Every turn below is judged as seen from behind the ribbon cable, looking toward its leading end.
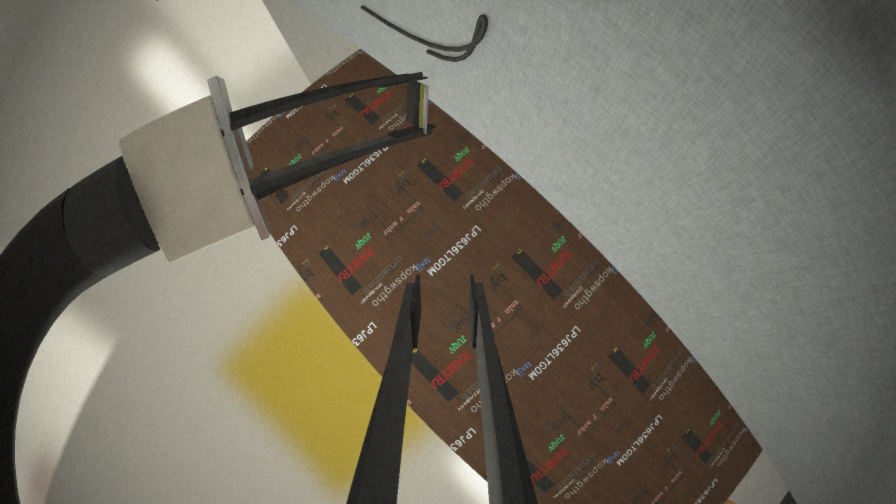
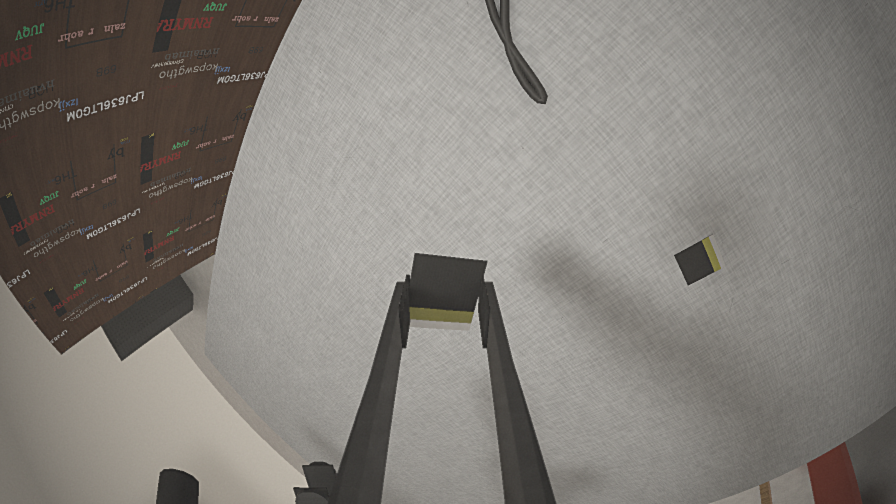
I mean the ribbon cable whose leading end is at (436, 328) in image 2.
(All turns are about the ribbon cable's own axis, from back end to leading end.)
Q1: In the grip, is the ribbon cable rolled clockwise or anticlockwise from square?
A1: anticlockwise
